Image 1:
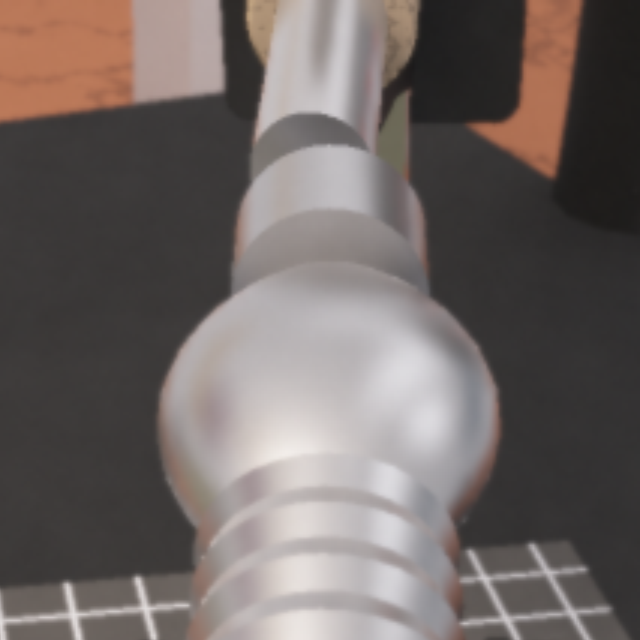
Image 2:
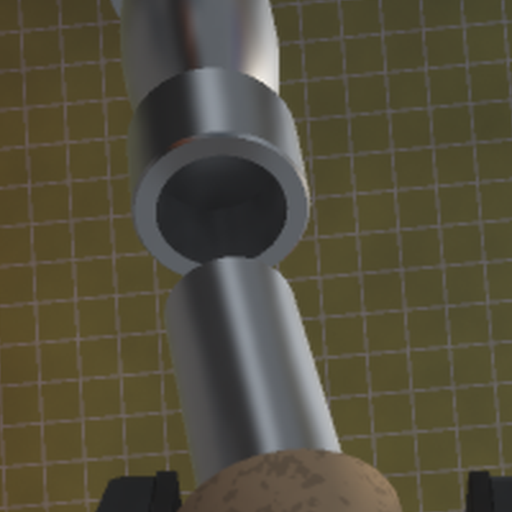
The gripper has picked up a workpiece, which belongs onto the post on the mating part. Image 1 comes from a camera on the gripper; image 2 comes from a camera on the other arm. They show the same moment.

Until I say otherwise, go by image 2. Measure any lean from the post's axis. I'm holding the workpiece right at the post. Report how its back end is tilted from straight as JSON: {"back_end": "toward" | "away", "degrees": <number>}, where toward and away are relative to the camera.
{"back_end": "toward", "degrees": 3}

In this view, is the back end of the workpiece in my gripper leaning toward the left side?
No

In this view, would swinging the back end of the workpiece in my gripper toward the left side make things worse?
No

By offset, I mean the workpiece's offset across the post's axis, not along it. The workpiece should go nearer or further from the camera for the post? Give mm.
Further, 2 mm.

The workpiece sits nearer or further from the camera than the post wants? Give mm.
Nearer, 2 mm.
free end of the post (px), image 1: (312, 171)
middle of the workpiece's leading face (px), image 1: (331, 235)
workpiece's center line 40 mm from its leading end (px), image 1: (327, 535)
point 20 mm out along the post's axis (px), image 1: (294, 305)
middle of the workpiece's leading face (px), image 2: (222, 212)
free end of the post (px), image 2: (230, 313)
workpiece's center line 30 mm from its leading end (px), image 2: (197, 39)
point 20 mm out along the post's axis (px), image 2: (199, 189)
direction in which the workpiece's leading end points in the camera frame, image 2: [0.15, 0.78, -0.60]
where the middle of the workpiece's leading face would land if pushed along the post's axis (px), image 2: (241, 287)
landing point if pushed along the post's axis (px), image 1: (339, 160)
